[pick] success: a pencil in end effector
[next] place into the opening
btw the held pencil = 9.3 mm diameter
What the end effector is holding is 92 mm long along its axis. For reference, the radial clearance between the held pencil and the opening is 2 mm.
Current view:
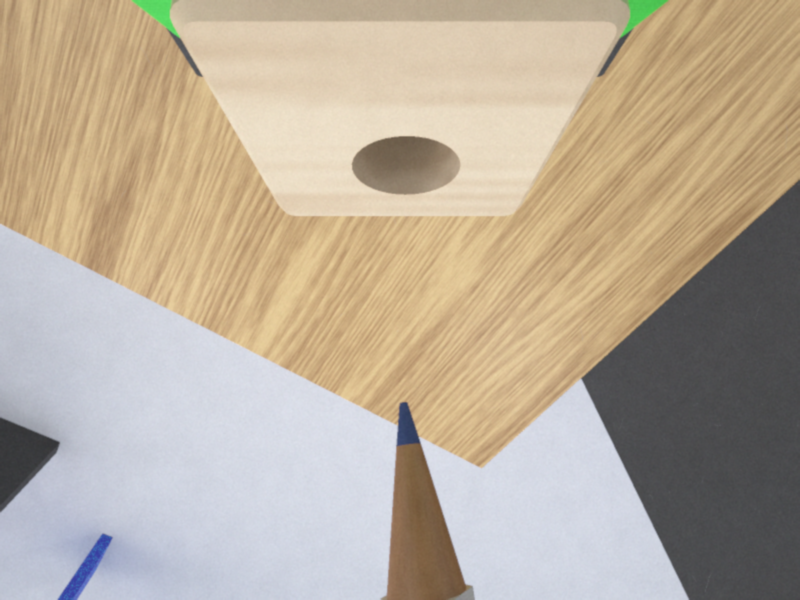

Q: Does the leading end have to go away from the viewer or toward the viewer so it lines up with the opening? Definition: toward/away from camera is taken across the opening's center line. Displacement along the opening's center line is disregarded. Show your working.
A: Leading end at (403, 402), opening at (405, 168)
Gap along the axis ≈ 28.0 mm
Pushed straight in, it lands at (403, 180)
Its miss has a component of 12.1 px away from the viewer
Scale that way ≈ 4.14 px/mm
Offset = 12.1 / 4.14 = 2.9 mm
=> toward
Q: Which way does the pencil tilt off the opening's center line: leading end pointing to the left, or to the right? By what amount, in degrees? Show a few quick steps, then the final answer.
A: Leading end at (403, 402)
10 mm back along its center line: (415, 498)
If it were straight, that would be at (403, 497)
The difference has a component of 11.3 px to the right
At about 9.35 px/mm, that's 11.3 / 9.35 = 1.2 mm
Its tail end leans asin(1.2 / 10) = 7° that way, so its leading end points to the left
=> left, 7 degrees
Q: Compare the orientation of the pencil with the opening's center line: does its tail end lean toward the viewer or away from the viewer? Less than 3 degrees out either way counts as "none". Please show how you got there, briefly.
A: If it were straight, the pencil would be seen about 89° from end-on
It's seen about 82° from end-on
Its tail end leans 89 - 82 = 7° toward the viewer, so its leading end points away from the viewer
=> toward
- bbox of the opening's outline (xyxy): [351, 136, 460, 194]
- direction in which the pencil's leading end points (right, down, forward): [-0.12, -0.92, 0.37]
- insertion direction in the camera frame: [0.00, -0.97, 0.25]
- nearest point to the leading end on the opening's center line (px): (406, 402)
